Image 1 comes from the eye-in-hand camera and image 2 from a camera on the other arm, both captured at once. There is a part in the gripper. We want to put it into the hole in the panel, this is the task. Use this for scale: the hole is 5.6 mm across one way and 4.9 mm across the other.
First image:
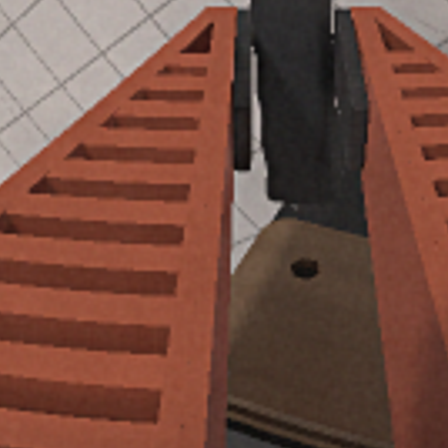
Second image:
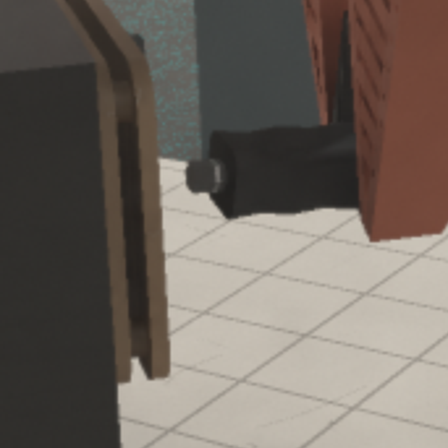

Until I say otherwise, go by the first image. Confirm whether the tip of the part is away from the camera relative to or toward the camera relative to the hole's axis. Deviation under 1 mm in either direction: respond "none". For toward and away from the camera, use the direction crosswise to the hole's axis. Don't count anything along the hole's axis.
Away
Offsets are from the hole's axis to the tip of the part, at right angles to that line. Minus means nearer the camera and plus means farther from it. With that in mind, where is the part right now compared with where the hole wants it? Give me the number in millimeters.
+1.7 mm
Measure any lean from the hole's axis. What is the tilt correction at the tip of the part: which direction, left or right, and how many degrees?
Left, 6°
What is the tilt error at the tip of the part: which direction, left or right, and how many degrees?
Right, 6°
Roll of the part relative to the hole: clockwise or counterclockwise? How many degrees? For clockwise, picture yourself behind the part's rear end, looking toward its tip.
Hard to tell from this view: probably between 4° counterclockwise and 33° counterclockwise. I'd look again from closer, or from another side.
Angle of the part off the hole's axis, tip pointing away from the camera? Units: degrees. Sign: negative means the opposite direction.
-7
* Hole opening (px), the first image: (305, 268)
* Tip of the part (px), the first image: (306, 208)
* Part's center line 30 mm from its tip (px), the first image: (294, 47)
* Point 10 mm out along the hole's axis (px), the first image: (307, 229)
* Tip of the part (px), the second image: (190, 177)
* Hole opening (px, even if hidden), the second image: (99, 179)
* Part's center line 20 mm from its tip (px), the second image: (318, 167)
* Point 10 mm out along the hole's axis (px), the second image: (168, 171)
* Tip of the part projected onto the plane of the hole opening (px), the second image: (99, 187)
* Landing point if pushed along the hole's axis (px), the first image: (304, 261)
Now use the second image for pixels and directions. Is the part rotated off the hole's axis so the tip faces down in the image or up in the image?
Up
